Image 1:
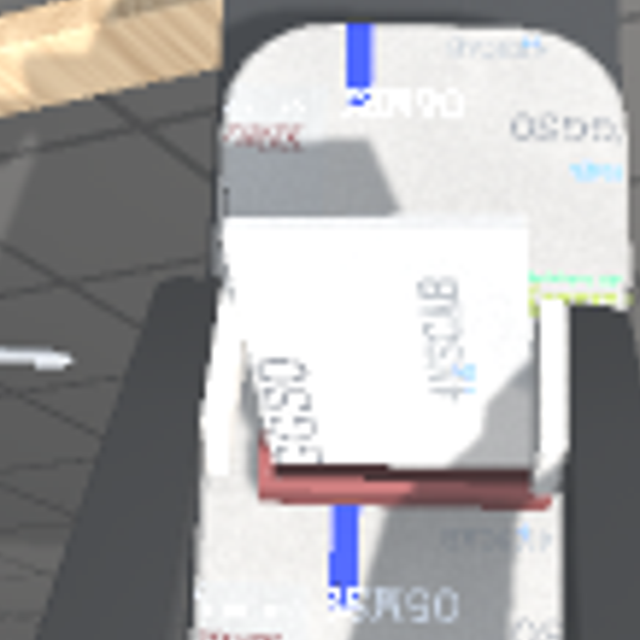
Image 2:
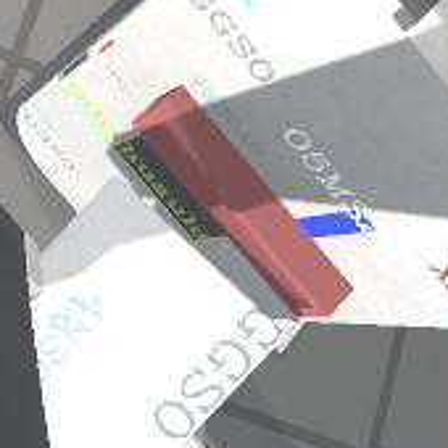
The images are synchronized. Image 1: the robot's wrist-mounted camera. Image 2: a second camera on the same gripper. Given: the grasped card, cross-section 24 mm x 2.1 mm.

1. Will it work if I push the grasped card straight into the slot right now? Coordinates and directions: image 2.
No. Tilt the grasped card's tail end 19° towards the camera, pivoting on its leading end. Turn it 2° counterclockwise, as seen from its tail end. Move the grasped card 0.6 mm left and 0.8 mm away from the camera. Then push it straight in.
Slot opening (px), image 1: [405, 464]
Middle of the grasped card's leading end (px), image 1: [403, 457]
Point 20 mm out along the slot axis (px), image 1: [412, 396]
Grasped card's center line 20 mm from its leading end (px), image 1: [385, 320]
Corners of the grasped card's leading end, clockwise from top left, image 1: [276, 446], [535, 449], [534, 468], [273, 464]
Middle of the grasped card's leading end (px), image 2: [201, 254]
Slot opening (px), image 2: [227, 218]
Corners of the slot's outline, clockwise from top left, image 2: [143, 130], [156, 123], [313, 308], [294, 307]
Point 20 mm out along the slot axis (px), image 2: [97, 354]
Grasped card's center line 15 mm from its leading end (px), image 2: [100, 362]
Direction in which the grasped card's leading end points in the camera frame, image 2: [0.68, -0.74, -0.03]
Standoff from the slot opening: 5.3 mm
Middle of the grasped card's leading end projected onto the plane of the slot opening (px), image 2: [234, 220]
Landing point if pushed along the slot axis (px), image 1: [401, 473]
